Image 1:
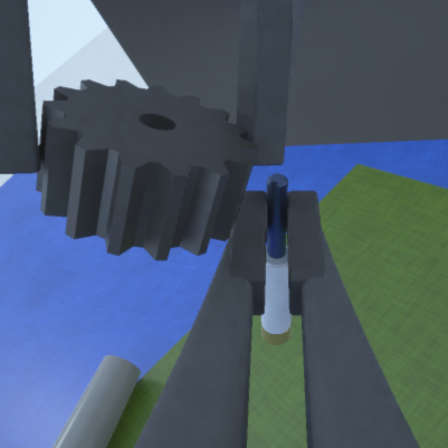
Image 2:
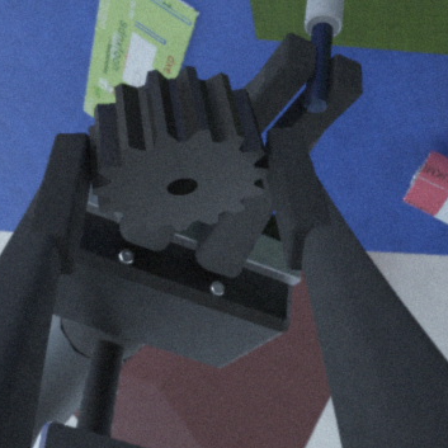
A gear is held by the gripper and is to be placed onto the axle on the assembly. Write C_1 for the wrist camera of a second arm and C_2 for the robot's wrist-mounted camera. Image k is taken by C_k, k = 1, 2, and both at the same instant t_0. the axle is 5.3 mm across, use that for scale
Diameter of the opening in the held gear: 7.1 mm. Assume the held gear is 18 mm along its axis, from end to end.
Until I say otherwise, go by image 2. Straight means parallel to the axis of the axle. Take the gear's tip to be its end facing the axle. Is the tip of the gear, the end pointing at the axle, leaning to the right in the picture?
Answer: No
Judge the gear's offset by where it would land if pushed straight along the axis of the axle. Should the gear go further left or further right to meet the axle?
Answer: right
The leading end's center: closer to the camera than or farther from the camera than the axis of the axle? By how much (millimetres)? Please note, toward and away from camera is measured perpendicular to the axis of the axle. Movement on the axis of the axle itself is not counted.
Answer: Farther, 6 mm
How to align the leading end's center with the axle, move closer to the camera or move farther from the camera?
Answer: Closer
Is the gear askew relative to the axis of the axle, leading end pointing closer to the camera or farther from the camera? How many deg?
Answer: Farther, 4°
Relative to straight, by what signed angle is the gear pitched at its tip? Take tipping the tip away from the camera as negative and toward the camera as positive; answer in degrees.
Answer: -4°
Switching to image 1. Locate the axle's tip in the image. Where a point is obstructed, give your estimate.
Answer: (277, 177)
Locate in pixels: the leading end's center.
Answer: (142, 199)
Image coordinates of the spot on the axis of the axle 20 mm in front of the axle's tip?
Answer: (277, 103)
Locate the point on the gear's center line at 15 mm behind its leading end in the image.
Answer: (155, 134)
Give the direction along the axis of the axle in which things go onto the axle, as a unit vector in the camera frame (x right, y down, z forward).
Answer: [-0.01, 0.75, 0.66]
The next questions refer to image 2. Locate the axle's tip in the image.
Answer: (315, 108)
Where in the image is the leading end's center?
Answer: (171, 126)
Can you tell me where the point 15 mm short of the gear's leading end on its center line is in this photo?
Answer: (180, 177)
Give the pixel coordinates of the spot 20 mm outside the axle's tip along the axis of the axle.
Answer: (308, 181)
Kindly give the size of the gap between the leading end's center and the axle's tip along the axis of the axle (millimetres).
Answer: 7 mm
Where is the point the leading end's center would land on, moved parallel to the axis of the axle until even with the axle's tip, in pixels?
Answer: (177, 102)
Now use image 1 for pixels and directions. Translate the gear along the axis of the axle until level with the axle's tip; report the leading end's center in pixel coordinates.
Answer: (147, 225)
